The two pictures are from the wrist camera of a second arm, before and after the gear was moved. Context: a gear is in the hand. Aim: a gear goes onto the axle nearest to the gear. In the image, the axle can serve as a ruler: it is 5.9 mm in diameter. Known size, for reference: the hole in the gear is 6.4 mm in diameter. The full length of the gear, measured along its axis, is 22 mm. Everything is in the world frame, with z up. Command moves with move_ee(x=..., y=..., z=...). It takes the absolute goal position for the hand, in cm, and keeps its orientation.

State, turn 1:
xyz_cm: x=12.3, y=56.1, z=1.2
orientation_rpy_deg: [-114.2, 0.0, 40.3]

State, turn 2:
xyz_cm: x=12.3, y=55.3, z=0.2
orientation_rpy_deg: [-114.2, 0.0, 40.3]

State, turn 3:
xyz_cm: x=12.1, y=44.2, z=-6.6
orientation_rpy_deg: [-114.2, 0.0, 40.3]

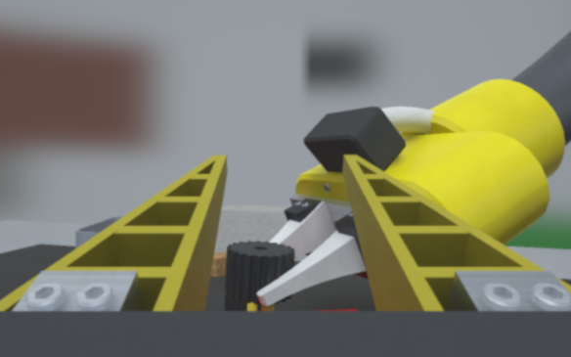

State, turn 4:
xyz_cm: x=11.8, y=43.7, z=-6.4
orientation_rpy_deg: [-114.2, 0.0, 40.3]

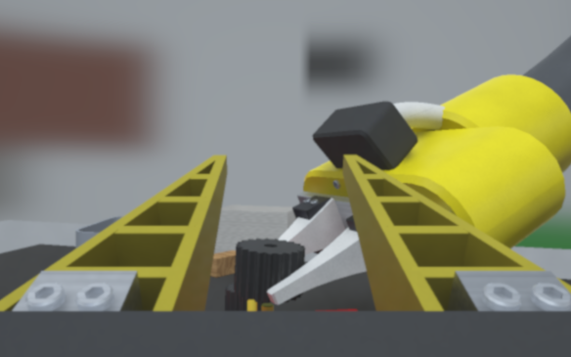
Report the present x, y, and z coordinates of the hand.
x=11.8, y=43.7, z=-6.4
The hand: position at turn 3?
x=12.1, y=44.2, z=-6.6
